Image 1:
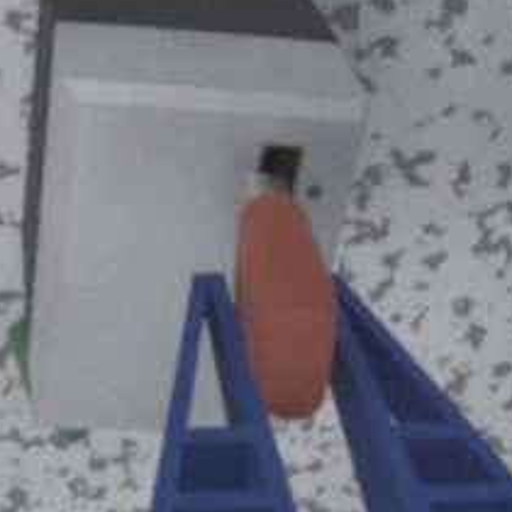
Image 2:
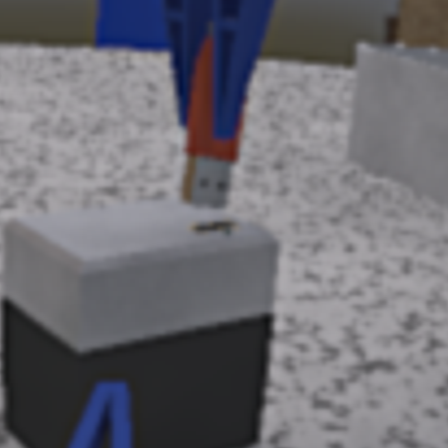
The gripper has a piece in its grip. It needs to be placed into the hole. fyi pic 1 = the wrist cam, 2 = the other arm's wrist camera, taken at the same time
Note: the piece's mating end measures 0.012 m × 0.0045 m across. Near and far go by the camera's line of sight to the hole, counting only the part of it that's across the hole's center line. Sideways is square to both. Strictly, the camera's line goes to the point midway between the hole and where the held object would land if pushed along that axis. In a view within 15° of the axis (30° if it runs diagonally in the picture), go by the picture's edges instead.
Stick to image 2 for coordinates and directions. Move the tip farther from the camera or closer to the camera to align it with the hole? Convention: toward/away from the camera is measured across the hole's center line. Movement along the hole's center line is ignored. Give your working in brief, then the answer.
Image 2: tip at [203, 206], hole at [214, 226]
Image 1: tip at [260, 219], hole at [275, 188]
Let g be the gap along the axis, d the offset away from image 2's camera, and s the offset to the right in image 2
s ≈ -3.1 mm
In image 2 it looks 4.7 mm out along the axis: 0.96 g + 0.29 d = 4.7
In image 1 it looks 2.9 mm out along the axis: 0.54 g - 0.77 d - 0.33 s = 2.9
Solving: g = 4.6 mm, d = 0.8 mm
=> closer
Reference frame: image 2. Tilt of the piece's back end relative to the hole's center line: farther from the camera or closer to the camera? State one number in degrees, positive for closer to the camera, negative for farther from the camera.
-14
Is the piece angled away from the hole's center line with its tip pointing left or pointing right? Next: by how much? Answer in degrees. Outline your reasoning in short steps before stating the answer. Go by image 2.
Tip at [203, 206]
10 mm back along its center line: [209, 166]
If it were straight, that would be at [206, 166]
The difference has a component of 3.4 px right
At about 4.13 px/mm, that's 3.4 / 4.13 = 0.8 mm
Its back end leans asin(0.8 / 10) = 5° that way, so its tip points left
=> left, 5°
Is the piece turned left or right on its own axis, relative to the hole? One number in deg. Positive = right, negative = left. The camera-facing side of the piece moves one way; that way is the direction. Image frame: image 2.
3
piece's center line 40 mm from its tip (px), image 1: [296, 360]
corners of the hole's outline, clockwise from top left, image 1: [265, 145], [302, 147], [284, 230], [249, 228]
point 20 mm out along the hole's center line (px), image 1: [310, 277]
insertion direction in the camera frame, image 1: [0.00, -0.60, 0.80]
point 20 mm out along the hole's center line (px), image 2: [220, 147]
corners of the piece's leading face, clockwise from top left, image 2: [178, 202], [215, 207], [227, 210], [190, 205]
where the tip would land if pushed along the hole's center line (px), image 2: [201, 224]
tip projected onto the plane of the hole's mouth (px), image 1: [253, 200]
